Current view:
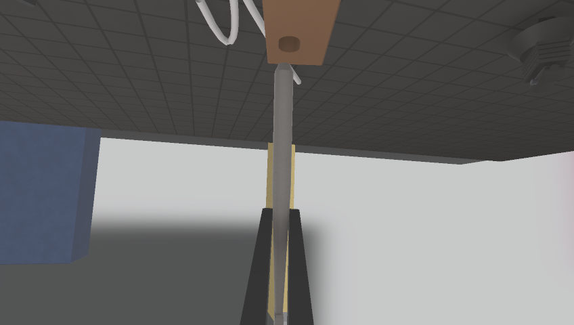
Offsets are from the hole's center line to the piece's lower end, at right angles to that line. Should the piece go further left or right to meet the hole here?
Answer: right
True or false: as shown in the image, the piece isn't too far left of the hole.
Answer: False
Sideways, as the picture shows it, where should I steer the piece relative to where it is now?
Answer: Further right
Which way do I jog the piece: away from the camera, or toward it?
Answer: toward
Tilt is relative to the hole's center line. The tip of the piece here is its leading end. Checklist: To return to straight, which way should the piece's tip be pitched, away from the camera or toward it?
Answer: The tip should be pitched 9° away from the camera.
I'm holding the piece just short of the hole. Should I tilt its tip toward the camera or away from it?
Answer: Away from the camera.
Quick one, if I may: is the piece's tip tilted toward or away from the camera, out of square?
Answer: Toward
